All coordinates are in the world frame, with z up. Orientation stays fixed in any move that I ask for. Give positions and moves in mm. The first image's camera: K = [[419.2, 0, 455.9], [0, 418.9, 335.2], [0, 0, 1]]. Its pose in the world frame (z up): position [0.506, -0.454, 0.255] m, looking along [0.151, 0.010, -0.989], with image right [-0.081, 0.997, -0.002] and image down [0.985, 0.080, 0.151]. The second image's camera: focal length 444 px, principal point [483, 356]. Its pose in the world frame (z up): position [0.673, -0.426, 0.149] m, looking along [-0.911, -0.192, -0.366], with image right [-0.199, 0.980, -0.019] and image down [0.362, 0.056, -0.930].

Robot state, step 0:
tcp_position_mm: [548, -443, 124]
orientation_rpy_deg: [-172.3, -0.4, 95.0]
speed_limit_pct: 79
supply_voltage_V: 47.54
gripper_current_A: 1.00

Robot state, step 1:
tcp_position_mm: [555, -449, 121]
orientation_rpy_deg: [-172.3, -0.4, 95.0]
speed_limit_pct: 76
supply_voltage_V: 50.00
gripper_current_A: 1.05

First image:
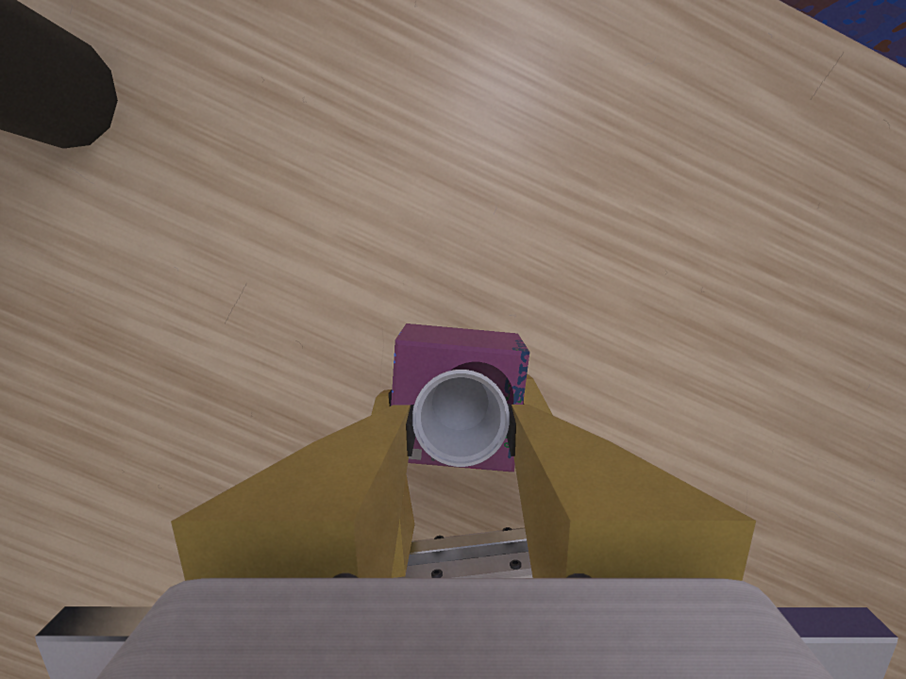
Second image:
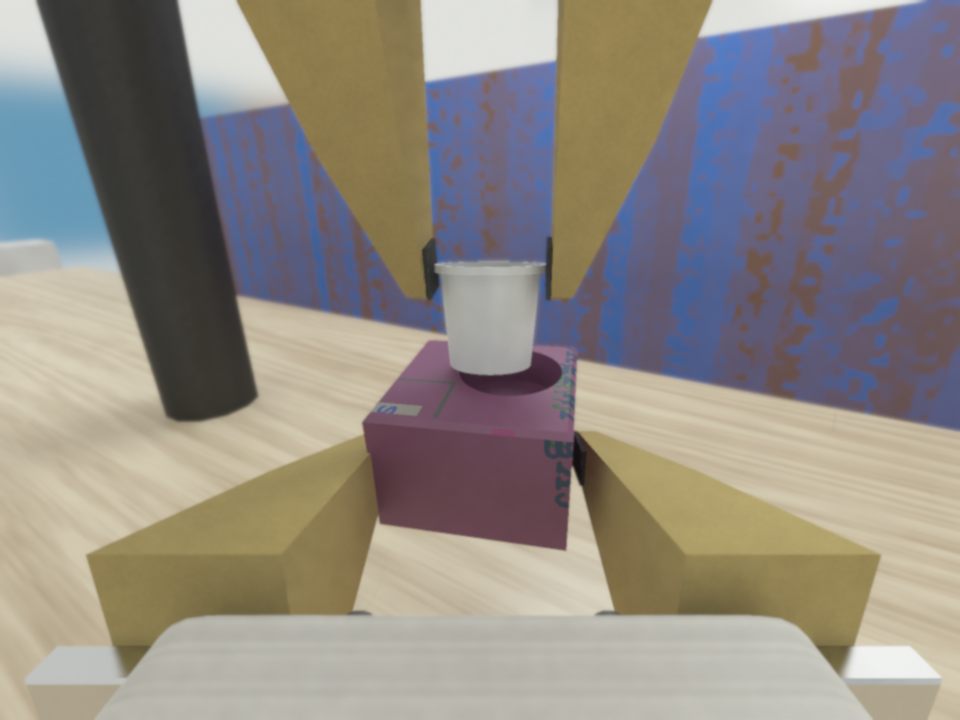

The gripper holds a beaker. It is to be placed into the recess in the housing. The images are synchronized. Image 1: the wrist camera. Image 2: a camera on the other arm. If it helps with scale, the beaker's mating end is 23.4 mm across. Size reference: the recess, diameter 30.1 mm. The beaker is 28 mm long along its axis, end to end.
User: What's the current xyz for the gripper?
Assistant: [555, -449, 121]
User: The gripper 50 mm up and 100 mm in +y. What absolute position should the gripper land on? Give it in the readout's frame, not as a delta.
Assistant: [555, -349, 171]
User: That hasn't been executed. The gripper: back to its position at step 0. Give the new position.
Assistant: [548, -443, 124]
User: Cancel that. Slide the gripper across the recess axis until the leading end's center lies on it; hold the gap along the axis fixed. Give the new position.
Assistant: [554, -443, 121]
